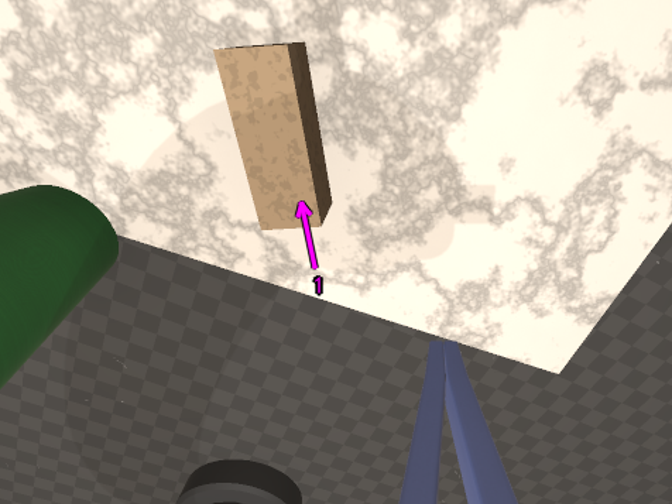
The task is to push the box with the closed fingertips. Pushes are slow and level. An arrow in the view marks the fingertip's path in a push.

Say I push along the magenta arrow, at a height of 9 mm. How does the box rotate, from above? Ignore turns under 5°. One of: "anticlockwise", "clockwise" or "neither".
neither
